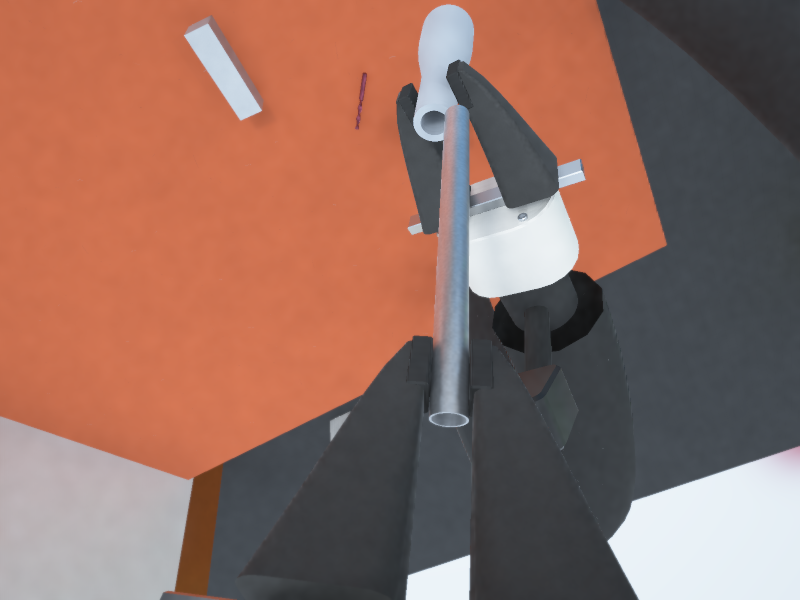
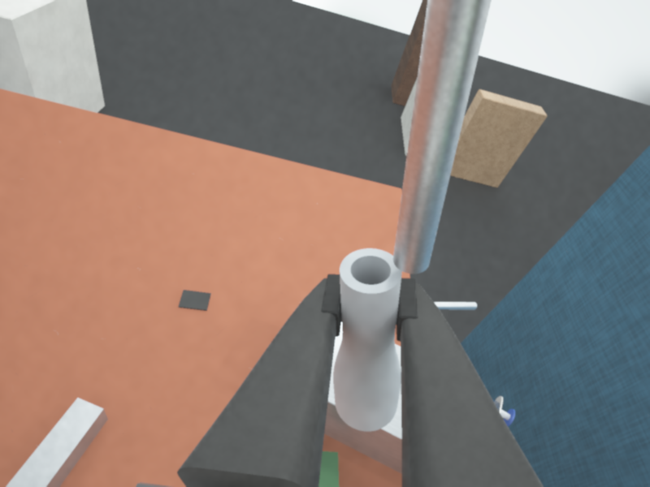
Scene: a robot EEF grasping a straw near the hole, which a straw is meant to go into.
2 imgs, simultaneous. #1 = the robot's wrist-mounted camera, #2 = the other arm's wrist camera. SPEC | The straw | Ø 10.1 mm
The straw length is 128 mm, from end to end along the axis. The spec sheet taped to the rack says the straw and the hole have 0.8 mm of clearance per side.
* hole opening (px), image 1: (434, 123)
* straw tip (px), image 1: (457, 116)
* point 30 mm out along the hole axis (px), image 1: (427, 168)
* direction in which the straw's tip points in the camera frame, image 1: [0.08, -0.82, 0.57]
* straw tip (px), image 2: (411, 260)
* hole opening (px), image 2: (370, 269)
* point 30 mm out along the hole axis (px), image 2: (373, 182)
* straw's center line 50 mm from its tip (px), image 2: (443, 83)
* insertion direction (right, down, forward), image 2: [0.05, 0.73, 0.68]
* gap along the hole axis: 4 mm
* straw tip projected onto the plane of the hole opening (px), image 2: (409, 269)
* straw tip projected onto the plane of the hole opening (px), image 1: (457, 110)
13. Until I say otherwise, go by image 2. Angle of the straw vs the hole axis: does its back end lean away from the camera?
no
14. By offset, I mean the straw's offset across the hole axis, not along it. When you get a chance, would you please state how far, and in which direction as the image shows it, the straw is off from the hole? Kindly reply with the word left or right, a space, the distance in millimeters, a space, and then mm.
right 11 mm
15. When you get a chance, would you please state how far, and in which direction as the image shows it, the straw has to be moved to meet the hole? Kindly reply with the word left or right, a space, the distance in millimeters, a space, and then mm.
left 11 mm
